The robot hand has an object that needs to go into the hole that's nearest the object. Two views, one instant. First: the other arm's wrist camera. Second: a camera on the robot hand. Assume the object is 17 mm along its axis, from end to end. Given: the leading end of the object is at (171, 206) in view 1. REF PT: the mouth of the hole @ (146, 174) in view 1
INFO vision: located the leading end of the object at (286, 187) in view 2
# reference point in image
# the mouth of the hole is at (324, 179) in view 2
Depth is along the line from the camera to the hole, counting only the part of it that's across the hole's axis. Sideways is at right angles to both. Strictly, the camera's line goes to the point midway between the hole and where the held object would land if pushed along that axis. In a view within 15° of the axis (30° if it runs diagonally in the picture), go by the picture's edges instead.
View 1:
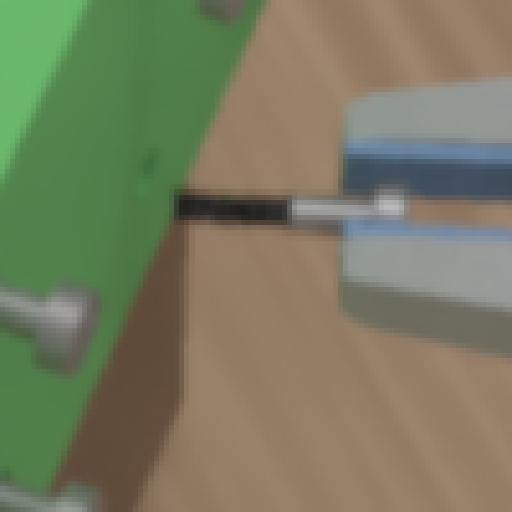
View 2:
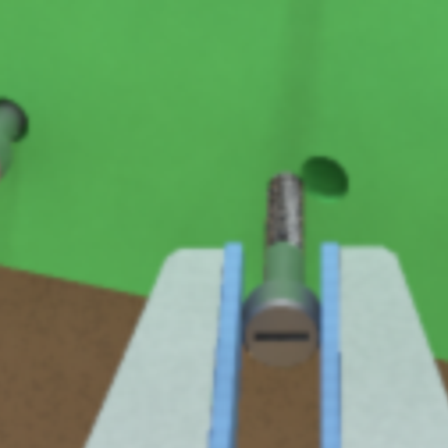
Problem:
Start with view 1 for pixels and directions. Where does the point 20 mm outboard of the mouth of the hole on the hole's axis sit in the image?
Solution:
(401, 260)
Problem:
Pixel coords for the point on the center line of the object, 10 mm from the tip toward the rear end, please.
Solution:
(306, 213)
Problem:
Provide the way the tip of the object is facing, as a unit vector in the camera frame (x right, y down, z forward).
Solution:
[-1.00, -0.06, -0.02]
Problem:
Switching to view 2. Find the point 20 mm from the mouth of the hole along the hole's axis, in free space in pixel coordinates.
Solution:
(235, 339)
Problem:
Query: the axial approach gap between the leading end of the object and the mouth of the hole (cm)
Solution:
0.28
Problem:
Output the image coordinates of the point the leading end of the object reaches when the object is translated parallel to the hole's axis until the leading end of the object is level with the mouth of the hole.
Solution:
(297, 167)
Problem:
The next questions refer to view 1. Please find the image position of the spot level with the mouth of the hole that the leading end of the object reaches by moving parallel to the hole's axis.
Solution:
(135, 194)
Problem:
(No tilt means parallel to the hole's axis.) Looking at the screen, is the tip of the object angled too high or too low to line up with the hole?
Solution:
Too low
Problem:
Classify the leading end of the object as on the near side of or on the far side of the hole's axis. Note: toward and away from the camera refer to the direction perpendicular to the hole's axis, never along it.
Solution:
Near side
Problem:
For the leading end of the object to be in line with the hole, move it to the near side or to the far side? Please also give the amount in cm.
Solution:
0.17 cm to the far side
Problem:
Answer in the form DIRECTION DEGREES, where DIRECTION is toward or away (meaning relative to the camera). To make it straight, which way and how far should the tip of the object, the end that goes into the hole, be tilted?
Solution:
away 10
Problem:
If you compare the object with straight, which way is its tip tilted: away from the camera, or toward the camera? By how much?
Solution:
Toward the camera, 10 degrees
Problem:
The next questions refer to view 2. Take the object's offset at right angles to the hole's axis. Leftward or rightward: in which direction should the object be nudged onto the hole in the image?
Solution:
Rightward
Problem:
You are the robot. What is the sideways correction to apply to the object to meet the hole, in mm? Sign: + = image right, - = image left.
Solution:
+2.3 mm
